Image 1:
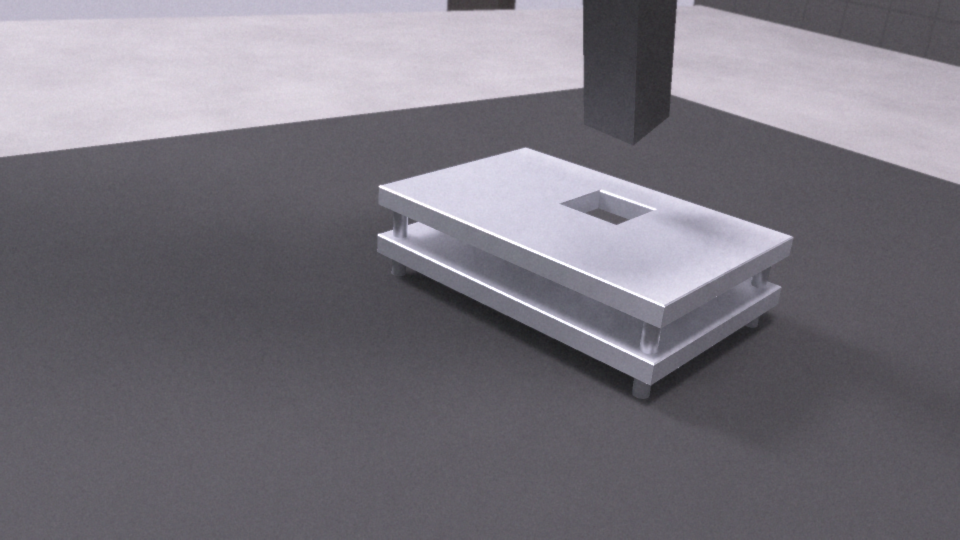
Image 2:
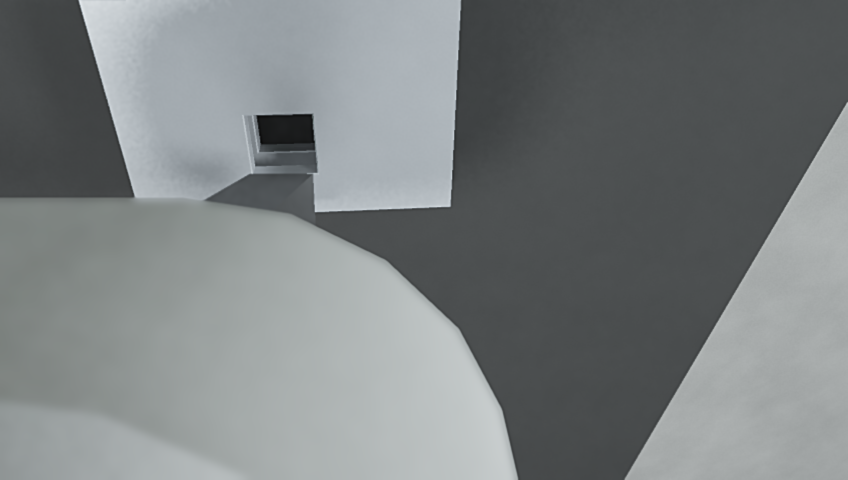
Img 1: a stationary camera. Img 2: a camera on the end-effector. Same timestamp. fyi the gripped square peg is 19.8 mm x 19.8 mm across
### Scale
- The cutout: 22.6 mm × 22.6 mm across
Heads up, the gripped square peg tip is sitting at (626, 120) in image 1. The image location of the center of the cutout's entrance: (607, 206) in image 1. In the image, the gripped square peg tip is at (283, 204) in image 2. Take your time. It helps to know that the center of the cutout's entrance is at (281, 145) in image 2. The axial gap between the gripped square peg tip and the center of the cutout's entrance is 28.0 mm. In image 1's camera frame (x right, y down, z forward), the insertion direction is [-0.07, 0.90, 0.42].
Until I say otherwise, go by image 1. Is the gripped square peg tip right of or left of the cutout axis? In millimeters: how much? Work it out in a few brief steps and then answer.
Tip at (626, 120), cutout at (607, 206)
Gap along the axis ≈ 28.0 mm
Pushed straight in, it lands at (615, 200)
Its miss has a component of 6.1 px right
Scale that way ≈ 2.99 px/mm
Offset = 6.1 / 2.99 = 2.0 mm
Final answer: 2.0 mm right
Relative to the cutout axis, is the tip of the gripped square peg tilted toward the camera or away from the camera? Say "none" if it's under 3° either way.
away
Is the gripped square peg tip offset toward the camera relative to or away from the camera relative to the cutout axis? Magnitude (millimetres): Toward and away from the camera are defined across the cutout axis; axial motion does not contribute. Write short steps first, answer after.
Image 1: tip at (626, 120), cutout at (607, 206)
Image 2: tip at (283, 204), cutout at (281, 145)
Let g be the gap along the axis, d the offset away from image 1's camera, and s the offset to the right in image 1
s ≈ 2.0 mm
In image 1 it looks 28.6 mm out along the axis: 0.94 g + 0.34 d = 28.6
In image 2 it looks 3.6 mm across the axis (right is positive): 0.74 d - 0.67 s = 3.6
Solving: g = 28.0 mm, d = 6.7 mm
Final answer: 6.7 mm away
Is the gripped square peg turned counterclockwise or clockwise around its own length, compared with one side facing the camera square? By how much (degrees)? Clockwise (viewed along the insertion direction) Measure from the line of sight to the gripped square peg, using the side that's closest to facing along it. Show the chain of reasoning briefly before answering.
Across its tip, its midline runs from (602, 110) to (651, 130)
Square to the camera, that would run from (596, 120) to (657, 120)
So it's rolled about 35° clockwise
Final answer: 35° clockwise
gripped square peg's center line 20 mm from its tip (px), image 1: (628, 67)
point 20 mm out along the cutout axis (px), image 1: (616, 149)
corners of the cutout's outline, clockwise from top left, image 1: (560, 203), (600, 190), (654, 209), (616, 224)
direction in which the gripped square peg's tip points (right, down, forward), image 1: [0.09, 0.72, 0.69]
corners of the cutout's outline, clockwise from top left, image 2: (243, 116), (312, 114), (317, 173), (252, 175)
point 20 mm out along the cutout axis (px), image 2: (276, 173)
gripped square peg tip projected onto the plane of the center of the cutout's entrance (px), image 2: (289, 163)
